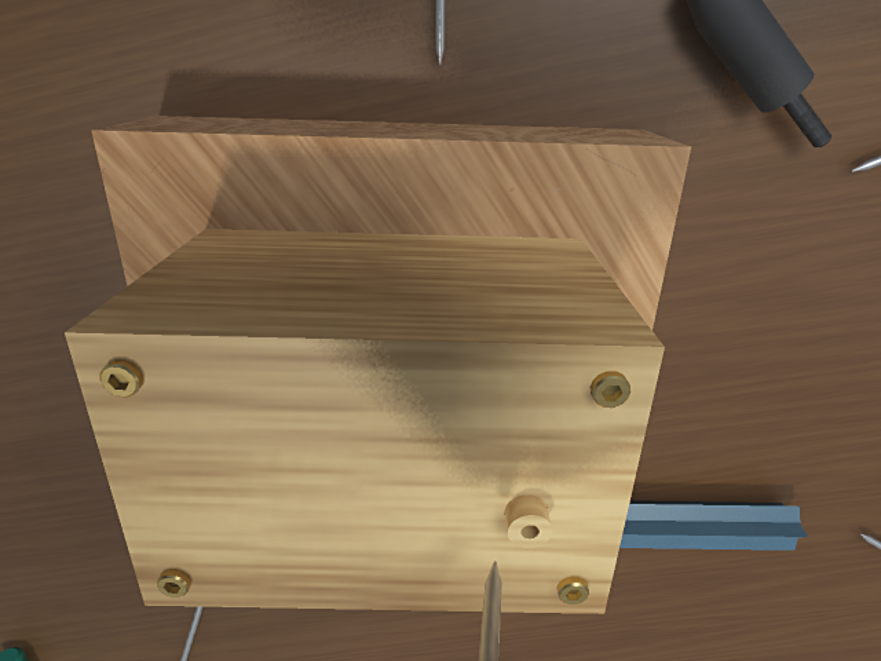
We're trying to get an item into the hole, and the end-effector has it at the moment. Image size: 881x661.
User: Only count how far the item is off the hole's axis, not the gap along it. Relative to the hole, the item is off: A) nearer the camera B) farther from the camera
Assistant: A
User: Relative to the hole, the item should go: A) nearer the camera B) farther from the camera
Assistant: B
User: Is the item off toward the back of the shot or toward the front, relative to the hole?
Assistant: Toward the front
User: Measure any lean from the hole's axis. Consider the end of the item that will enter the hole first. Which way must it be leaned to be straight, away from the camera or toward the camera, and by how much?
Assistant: Away from the camera, 5°
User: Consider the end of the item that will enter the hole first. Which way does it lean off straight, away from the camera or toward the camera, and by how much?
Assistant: Toward the camera, 5°
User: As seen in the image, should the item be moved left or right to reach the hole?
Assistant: Right
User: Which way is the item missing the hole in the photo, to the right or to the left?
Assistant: It's missing it to the left.
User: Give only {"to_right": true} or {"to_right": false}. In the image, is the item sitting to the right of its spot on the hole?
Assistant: {"to_right": false}
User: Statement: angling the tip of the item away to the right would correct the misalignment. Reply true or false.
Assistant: false
